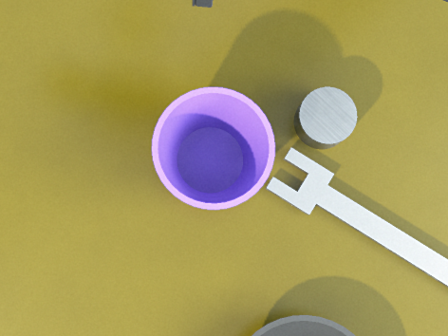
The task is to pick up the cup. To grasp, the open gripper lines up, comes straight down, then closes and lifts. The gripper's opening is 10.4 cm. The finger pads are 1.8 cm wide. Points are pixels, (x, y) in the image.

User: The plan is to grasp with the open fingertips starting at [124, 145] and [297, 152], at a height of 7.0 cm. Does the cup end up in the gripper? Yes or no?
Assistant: Yes
